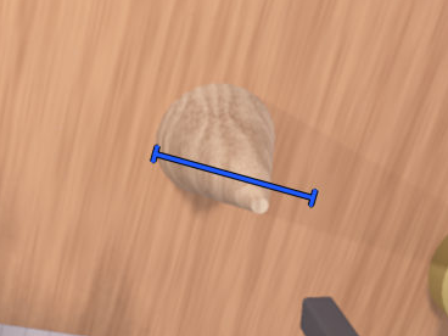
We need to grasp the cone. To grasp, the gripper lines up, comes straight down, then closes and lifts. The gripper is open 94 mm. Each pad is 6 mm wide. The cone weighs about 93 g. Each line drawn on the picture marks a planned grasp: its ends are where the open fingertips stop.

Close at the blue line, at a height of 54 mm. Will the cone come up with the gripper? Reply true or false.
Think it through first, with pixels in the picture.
Open fingertips: (155, 153) and (313, 198)
Way in: clear.
The fingers overlap it by 39 mm from their tips.
Width at the pads: 35 mm
Once gripped, the pads press on it about 20° from head-on.
Weight: about 93 g
Center of mass: (225, 156), 1 mm horizontally from the middle of where it's gripped
The pads can hold that.
Answer: true
